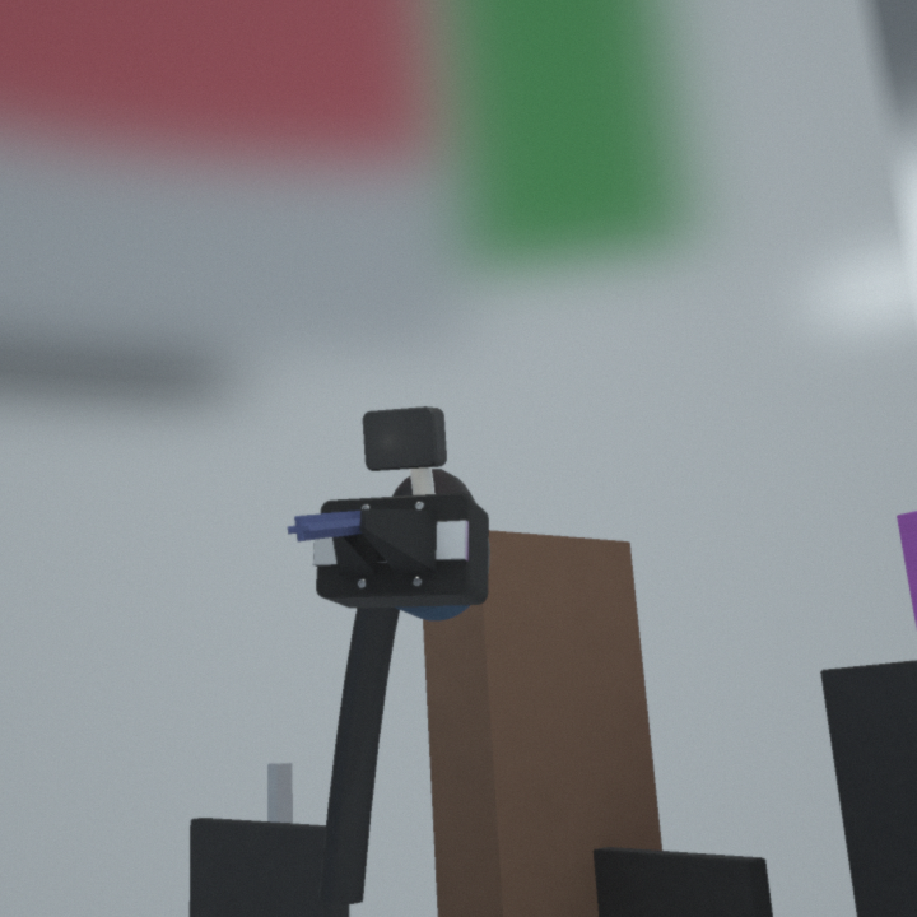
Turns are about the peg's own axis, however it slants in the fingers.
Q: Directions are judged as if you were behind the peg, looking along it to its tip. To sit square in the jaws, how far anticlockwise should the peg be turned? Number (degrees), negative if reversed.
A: +5
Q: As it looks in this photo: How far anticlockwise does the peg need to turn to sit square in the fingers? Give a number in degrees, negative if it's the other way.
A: -5
